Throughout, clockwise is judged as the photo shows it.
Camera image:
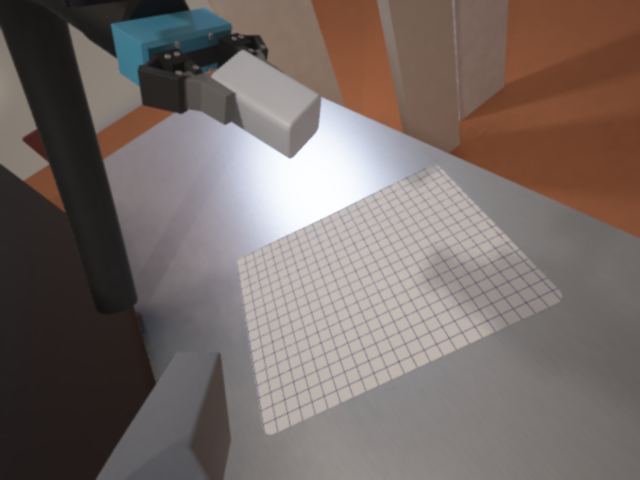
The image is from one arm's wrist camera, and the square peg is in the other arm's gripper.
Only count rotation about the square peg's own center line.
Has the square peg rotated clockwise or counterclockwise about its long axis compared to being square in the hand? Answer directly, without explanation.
counterclockwise
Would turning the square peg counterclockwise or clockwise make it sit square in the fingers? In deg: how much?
clockwise, 19 degrees
